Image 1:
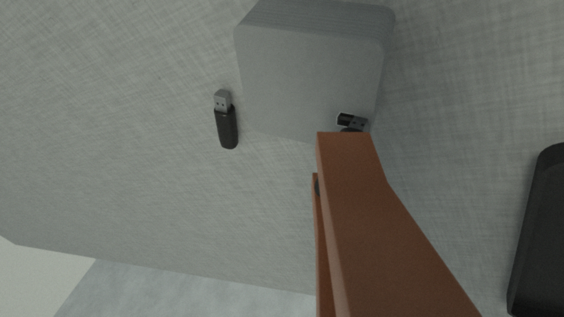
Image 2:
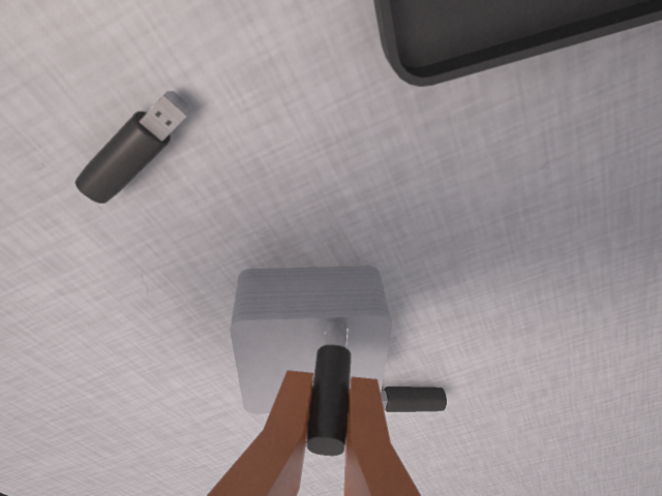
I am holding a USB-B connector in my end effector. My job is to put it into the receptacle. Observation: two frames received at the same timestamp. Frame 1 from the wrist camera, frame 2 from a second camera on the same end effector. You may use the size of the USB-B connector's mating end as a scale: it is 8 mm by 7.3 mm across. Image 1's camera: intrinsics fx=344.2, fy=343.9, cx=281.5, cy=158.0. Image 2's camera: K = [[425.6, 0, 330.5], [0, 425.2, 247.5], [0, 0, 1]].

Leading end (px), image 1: (360, 123)
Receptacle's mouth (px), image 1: (346, 120)
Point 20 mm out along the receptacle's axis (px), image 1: (335, 151)
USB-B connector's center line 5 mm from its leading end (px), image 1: (357, 129)
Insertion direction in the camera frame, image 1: [0.35, -0.72, 0.60]
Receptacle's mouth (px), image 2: (336, 337)
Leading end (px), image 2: (336, 327)
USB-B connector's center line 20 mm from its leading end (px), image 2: (332, 374)
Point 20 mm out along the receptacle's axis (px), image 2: (340, 382)
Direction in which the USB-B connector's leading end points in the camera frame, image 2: [0.08, -0.65, 0.76]
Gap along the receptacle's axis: 0.8 mm
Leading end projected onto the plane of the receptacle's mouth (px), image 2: (336, 326)
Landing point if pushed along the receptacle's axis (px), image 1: (360, 122)

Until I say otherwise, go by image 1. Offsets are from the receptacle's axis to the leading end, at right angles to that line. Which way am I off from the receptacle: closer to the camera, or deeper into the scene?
Closer to the camera.

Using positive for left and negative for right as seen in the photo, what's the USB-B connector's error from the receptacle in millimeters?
-6.1 mm

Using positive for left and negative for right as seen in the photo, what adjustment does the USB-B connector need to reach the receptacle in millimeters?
+6.1 mm

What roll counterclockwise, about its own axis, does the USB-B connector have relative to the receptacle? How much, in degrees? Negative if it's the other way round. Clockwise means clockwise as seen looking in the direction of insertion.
-1

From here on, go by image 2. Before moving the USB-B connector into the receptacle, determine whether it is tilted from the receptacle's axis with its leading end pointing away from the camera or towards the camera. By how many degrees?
2 degrees towards

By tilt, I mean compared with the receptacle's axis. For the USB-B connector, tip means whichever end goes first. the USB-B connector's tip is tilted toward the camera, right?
yes
